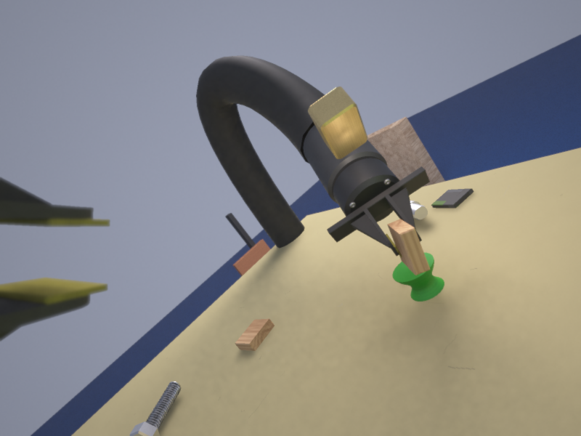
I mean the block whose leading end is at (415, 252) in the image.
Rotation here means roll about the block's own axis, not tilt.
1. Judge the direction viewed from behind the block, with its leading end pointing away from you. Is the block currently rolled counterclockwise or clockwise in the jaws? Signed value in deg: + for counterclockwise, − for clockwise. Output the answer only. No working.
12
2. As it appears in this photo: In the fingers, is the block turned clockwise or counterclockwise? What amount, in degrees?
Clockwise, 12 deg
